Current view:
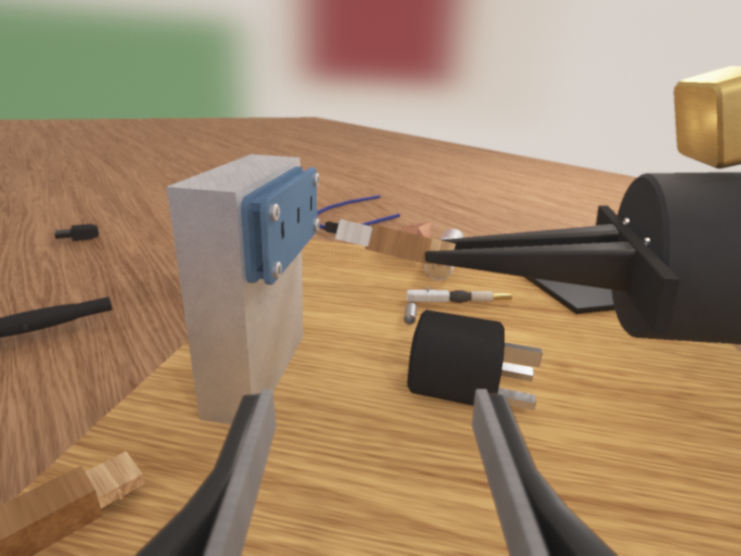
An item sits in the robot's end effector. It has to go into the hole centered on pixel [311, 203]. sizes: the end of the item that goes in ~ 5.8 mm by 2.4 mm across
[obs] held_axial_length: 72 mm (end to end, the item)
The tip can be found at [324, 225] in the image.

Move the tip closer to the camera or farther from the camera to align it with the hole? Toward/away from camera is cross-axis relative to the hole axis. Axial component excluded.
closer
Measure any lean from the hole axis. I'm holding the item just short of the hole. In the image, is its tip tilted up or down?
Up
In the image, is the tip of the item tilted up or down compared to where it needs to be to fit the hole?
up
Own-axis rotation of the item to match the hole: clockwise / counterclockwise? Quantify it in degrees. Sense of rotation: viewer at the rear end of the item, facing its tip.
Can't tell exactly from this view: probably between 12 degrees counterclockwise and 55 degrees counterclockwise. I'd look again from closer, or from another side.
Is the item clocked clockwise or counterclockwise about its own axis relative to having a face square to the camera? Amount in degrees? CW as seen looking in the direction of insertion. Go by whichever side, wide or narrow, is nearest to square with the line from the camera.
Hard to tell from this view: probably between 18 degrees clockwise and 25 degrees counterclockwise. I'd look again from closer, or from another side.
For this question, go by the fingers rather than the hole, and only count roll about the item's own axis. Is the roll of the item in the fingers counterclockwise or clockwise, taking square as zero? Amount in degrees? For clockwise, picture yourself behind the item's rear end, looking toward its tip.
Hard to tell from this view: somewhere between 47 degrees clockwise and 4 degrees clockwise. A closer look or another angle would help.
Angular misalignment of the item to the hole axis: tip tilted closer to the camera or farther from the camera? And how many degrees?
14 degrees closer
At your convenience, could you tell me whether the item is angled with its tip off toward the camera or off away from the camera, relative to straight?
Toward
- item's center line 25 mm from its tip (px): [369, 236]
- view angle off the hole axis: 75 degrees
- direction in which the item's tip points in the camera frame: [-0.96, -0.22, -0.15]
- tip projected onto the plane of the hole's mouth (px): [322, 225]
